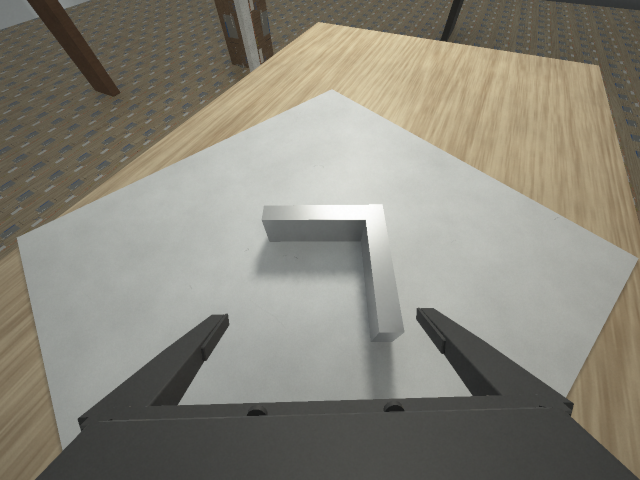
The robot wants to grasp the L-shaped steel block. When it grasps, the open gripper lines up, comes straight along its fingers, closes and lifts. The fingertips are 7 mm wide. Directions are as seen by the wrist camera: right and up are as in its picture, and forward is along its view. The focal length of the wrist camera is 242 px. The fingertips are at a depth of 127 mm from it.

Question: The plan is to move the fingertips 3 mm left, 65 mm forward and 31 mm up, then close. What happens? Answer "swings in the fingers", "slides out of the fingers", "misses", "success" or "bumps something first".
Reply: bumps something first

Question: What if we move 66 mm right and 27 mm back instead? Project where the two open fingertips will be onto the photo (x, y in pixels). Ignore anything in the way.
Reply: (365, 340) and (602, 332)

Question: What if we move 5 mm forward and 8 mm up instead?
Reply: (232, 301) and (412, 295)

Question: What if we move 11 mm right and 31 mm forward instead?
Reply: (263, 303) and (413, 298)

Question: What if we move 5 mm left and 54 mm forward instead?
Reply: (249, 295) and (380, 291)
